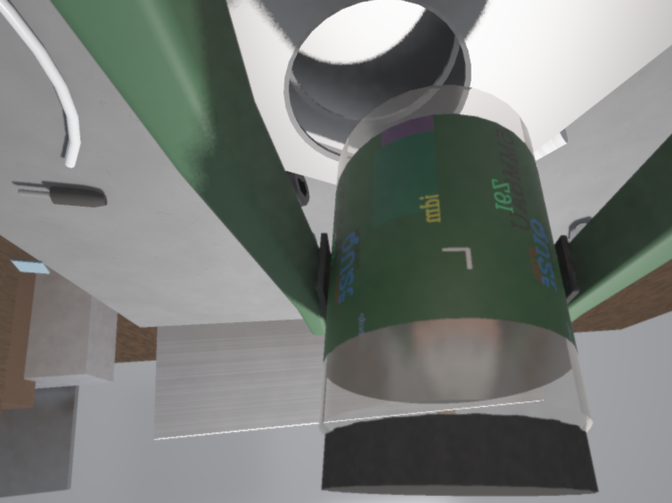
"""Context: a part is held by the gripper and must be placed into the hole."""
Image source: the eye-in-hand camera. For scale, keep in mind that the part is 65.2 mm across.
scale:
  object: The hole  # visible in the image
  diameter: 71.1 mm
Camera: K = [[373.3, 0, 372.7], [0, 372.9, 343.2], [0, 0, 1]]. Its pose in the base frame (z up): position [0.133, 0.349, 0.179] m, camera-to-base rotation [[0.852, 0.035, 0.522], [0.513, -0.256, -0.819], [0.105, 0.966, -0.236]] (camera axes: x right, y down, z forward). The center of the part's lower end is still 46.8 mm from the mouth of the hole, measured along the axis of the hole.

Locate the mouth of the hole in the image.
(377, 101)
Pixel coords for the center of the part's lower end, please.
(431, 177)
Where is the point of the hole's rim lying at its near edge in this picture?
(358, 7)
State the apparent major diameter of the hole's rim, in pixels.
181 px
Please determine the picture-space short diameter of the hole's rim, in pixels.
155 px
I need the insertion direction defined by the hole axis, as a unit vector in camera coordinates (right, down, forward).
[-0.10, -0.97, 0.24]
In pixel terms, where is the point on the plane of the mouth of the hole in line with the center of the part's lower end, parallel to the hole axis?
(413, 71)
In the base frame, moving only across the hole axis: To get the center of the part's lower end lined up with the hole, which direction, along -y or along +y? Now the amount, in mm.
-y, 17.0 mm
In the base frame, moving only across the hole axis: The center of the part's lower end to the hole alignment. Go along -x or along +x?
-x
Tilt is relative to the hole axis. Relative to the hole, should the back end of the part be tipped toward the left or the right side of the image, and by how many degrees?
Toward the right side, 5 degrees
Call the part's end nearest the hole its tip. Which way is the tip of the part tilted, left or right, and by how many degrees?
Right, 5 degrees
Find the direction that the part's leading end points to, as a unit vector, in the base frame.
[0.19, -0.08, -0.98]
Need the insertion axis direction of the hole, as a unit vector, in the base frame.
[0.00, 0.00, -1.00]
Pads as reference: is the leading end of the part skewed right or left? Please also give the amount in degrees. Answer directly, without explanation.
0°
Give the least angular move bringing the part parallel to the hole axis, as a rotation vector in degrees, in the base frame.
[5, 11, 0]
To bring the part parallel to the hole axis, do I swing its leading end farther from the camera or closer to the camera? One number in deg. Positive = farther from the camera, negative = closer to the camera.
-11
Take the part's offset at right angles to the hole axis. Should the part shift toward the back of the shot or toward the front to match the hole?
Toward the back
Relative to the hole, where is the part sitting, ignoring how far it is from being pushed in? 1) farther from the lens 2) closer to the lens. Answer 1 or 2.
2
